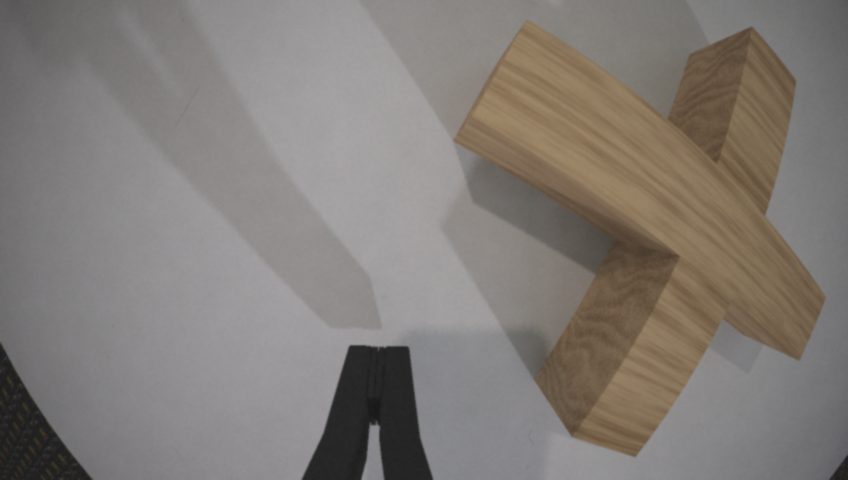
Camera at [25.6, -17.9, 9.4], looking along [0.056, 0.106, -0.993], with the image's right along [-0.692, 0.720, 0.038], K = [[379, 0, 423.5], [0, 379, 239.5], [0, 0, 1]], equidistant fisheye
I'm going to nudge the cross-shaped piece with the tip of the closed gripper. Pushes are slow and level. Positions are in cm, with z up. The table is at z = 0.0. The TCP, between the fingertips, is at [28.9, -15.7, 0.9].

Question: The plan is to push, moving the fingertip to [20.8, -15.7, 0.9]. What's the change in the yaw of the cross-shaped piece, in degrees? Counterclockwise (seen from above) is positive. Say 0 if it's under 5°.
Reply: -24

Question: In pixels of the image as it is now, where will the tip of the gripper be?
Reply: [608, 125]
